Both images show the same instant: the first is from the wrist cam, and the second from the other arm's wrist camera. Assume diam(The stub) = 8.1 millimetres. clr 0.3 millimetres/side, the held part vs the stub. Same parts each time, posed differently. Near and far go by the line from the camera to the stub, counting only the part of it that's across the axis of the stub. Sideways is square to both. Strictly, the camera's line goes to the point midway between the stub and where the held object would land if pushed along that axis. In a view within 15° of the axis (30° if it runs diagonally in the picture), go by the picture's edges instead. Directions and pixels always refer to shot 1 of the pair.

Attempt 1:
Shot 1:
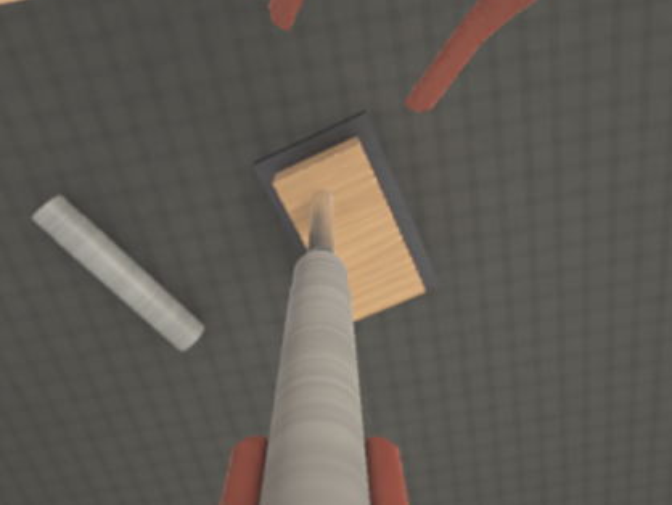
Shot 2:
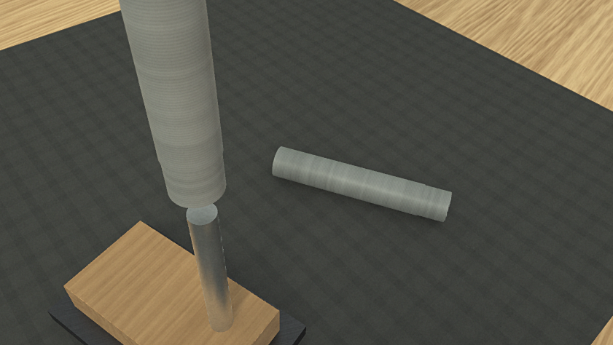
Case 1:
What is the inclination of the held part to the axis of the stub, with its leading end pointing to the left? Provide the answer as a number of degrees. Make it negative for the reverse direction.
0.0
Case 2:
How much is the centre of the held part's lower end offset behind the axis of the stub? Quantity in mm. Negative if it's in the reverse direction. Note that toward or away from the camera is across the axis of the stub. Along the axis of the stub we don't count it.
0.0
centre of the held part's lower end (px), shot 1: (320, 274)

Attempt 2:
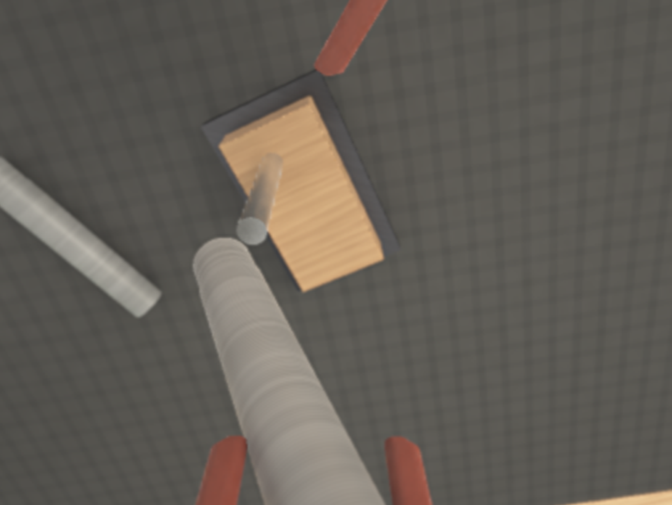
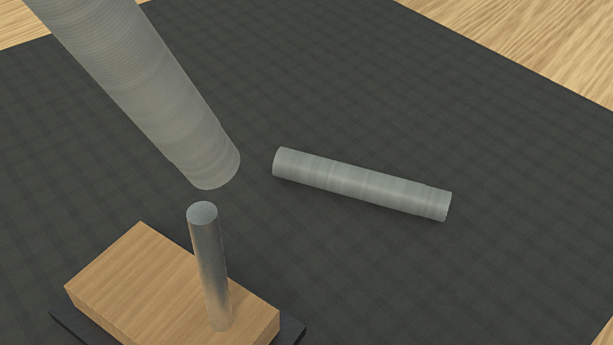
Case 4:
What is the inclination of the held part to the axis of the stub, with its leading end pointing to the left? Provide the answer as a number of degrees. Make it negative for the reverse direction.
19.7
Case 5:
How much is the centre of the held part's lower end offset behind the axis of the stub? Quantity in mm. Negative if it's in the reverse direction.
5.4
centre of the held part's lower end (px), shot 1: (222, 262)

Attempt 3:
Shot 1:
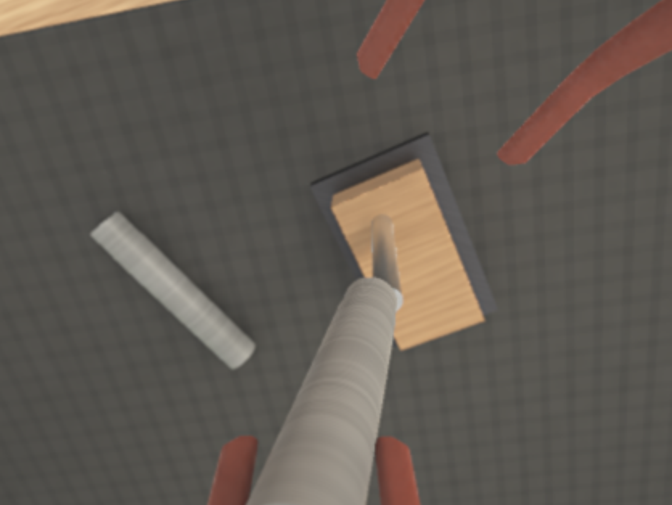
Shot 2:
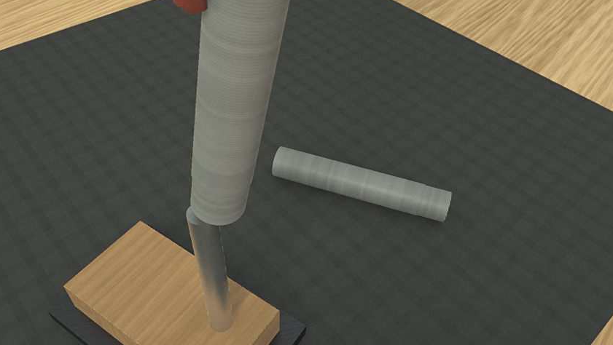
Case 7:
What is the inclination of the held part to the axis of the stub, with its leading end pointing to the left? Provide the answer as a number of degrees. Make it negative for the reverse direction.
-6.5
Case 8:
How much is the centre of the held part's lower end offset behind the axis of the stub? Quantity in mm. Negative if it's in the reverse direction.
-0.6
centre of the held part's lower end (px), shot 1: (370, 301)
